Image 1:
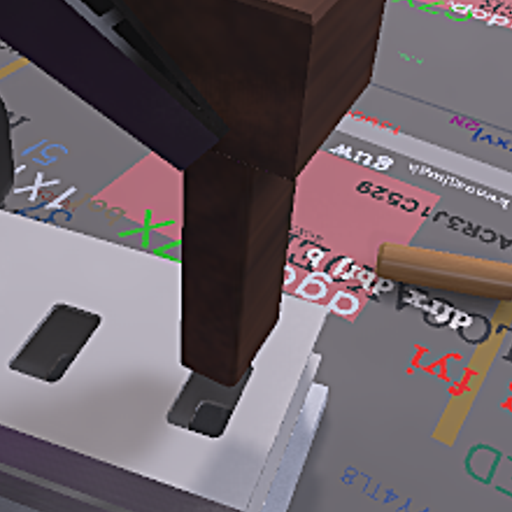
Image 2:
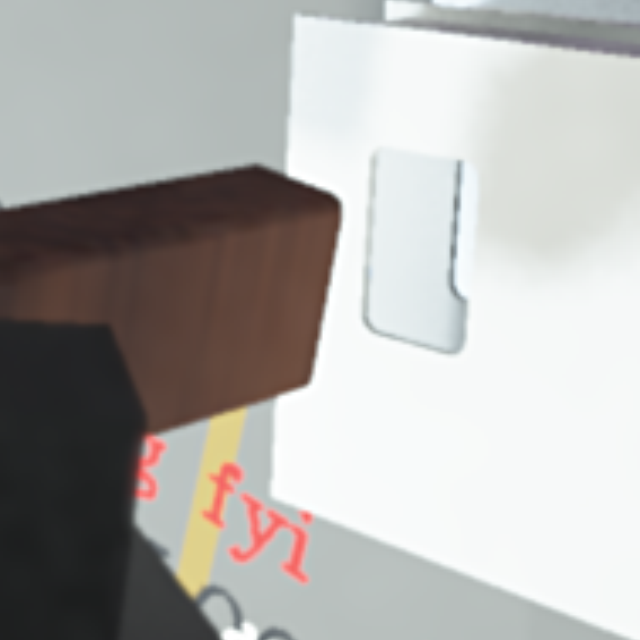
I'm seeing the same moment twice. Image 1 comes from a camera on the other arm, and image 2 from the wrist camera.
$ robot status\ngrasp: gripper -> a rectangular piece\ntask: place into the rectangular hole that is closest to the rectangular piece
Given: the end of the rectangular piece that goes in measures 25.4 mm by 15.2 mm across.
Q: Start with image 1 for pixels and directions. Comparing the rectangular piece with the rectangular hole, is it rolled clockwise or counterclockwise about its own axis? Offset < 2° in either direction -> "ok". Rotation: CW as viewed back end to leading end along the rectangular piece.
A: clockwise

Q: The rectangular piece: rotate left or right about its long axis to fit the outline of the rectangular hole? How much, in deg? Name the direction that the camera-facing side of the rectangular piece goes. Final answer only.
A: right, 7°

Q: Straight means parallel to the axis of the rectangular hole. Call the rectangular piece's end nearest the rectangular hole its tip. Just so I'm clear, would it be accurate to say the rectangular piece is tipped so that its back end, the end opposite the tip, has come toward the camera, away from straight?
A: Yes

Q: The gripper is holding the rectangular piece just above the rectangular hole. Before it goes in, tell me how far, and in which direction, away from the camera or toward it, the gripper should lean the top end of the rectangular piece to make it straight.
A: 3 degrees, away from the camera

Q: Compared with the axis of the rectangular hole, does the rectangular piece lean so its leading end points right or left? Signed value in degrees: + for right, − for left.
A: -1

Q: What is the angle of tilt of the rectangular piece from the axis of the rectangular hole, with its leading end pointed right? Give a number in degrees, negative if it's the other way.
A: -1

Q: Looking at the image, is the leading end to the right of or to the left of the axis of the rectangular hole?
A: right

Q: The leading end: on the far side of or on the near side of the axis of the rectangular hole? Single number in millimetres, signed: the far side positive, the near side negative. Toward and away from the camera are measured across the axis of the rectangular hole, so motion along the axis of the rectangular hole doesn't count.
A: -1.7
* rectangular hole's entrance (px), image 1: (211, 391)
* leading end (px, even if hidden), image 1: (231, 341)
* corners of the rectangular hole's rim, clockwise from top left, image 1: (203, 348), (255, 364), (219, 440), (162, 421)
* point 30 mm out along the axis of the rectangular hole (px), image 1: (213, 312)
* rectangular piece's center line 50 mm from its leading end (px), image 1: (242, 186)
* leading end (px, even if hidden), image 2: (282, 274)
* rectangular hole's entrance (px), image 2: (416, 250)
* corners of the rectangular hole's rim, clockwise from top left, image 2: (370, 143), (479, 163), (465, 360), (359, 330)
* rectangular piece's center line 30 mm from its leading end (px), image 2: (112, 315)
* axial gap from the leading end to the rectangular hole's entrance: 21.8 mm
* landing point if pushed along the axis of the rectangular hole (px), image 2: (383, 242)
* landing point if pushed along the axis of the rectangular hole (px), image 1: (228, 397)

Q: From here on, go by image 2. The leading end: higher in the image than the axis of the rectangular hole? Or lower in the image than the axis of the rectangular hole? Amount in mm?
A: higher, 2.3 mm

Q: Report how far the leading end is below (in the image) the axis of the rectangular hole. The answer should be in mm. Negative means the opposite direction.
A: -2.3
